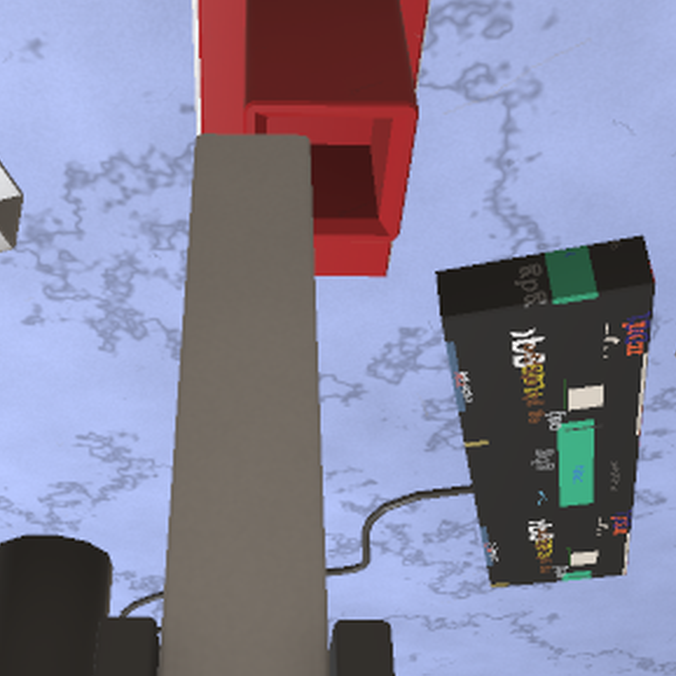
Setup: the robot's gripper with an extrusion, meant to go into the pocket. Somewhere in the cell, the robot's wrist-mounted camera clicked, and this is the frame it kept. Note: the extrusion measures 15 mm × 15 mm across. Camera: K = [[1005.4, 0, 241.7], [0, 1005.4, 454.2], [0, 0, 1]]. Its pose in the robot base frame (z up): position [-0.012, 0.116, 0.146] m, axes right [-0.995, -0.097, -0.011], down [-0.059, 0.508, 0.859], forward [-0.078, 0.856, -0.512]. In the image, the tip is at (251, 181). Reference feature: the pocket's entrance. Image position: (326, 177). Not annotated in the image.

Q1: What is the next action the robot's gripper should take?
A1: Swing the extrusion's back end 3° towards the camera, pivoting on its tip. Shift the extrusion 10.2 mm right and 2.1 mm away from the camera. Then push it straight in.
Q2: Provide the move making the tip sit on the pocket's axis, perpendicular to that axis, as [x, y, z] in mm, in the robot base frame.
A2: [-10.4, 0.4, 0.2]
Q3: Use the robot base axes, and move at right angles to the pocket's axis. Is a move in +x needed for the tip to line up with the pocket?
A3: no
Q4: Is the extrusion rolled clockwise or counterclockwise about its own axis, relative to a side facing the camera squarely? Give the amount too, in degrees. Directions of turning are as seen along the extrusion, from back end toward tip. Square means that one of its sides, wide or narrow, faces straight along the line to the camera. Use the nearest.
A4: 0°
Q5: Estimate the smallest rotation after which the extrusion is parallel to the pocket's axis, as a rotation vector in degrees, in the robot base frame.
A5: [3, 0, 0]
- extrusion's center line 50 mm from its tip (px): (247, 486)
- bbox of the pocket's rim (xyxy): [264, 123, 393, 226]
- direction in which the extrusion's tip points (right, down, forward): [0.02, -0.81, 0.59]
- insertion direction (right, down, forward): [0.01, -0.78, 0.62]
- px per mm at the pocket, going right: 7.3
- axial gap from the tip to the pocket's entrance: 2.9 mm
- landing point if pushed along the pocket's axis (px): (251, 168)
